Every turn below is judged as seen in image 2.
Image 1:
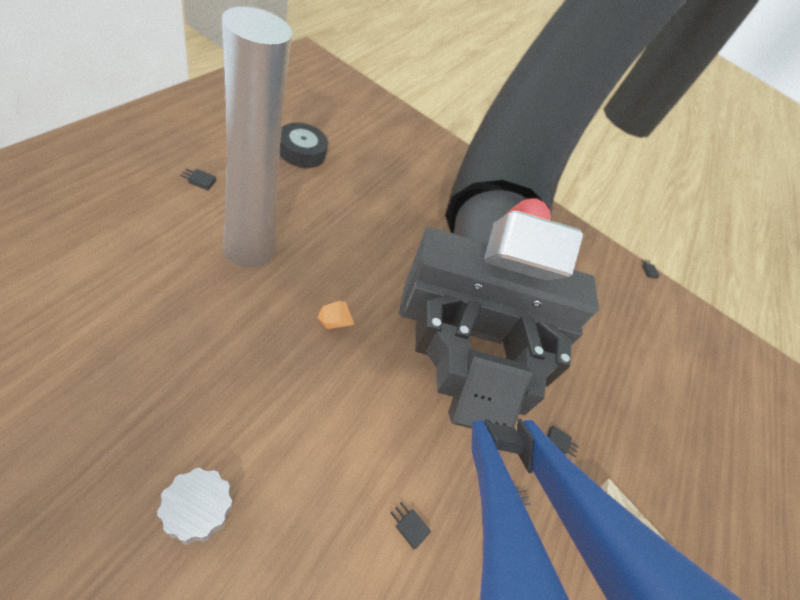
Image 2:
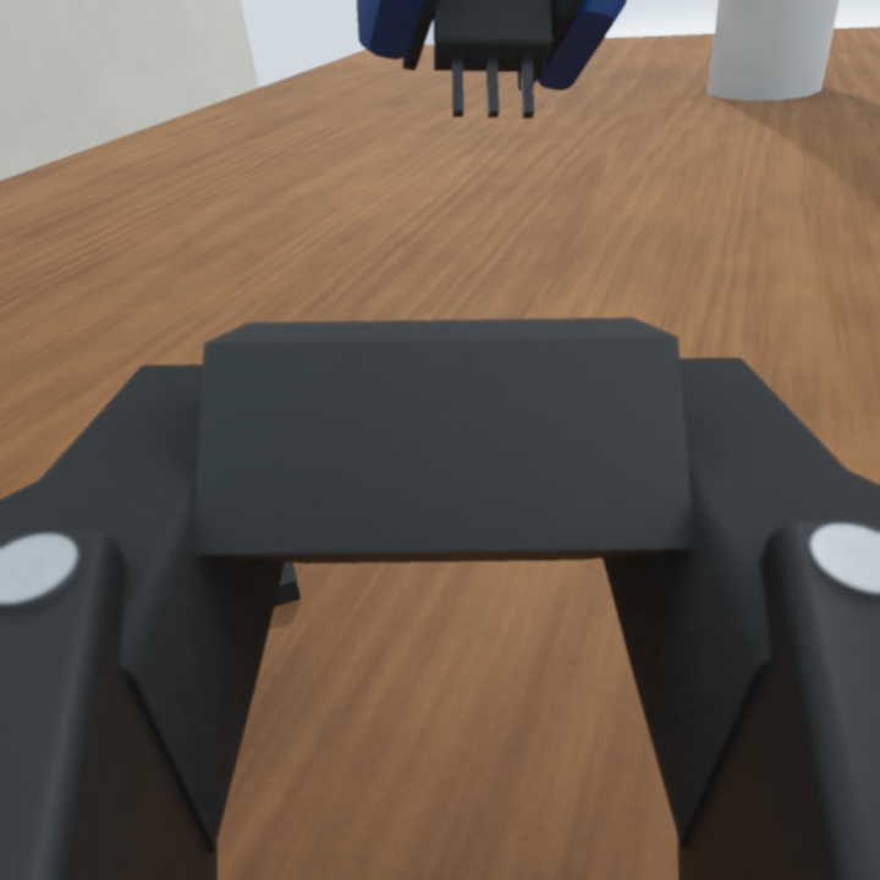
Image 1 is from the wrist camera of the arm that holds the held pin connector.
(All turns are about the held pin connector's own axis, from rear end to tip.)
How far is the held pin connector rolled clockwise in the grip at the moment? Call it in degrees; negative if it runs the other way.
-13
